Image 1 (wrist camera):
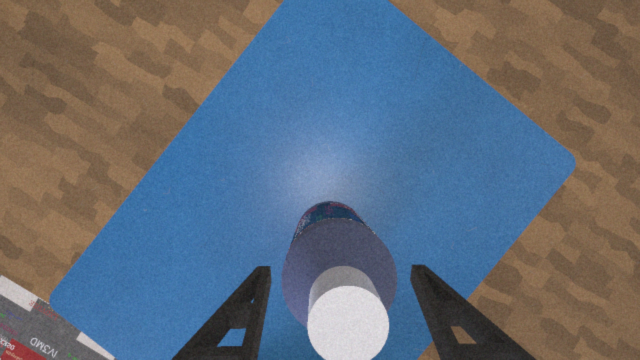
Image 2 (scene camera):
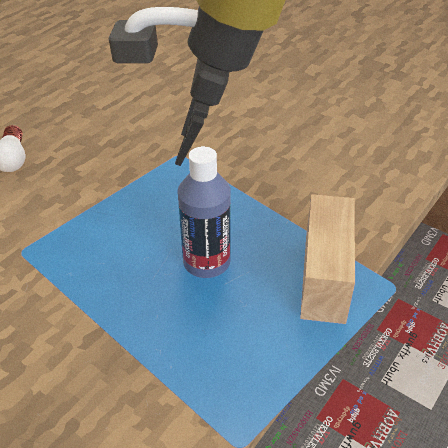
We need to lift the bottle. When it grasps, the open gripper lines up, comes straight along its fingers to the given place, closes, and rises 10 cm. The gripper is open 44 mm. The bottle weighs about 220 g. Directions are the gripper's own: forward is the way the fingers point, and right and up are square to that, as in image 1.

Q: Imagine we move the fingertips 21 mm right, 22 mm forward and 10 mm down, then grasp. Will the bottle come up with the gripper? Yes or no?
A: No
